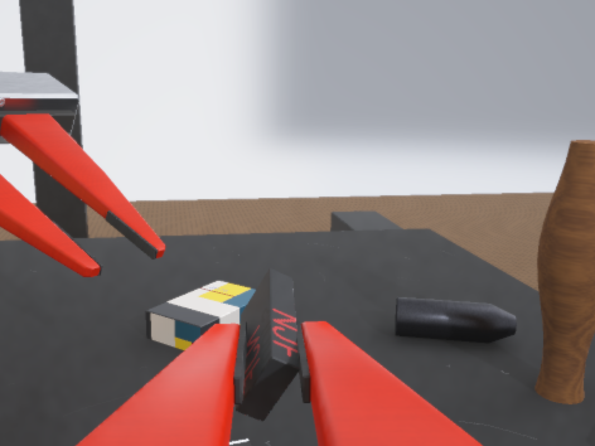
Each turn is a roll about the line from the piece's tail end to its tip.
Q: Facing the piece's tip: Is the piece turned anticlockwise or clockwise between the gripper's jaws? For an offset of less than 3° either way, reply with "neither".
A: Anticlockwise

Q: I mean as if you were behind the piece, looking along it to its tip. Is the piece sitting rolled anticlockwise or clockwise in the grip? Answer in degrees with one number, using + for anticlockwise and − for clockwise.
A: -29
